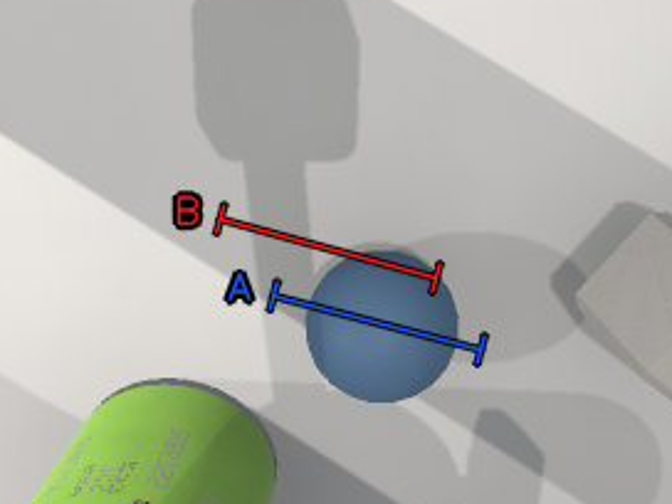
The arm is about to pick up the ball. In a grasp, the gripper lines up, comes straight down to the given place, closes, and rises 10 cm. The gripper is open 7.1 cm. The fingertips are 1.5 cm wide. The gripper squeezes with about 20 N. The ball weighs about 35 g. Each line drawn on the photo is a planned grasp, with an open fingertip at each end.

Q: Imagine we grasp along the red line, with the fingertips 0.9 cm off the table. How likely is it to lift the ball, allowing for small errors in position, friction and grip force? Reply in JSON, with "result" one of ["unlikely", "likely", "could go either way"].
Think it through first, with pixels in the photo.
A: Open fingertips: (220, 219) and (436, 278)
Way in: a finger hits the ball at (436, 338).
Answer: {"result": "unlikely"}
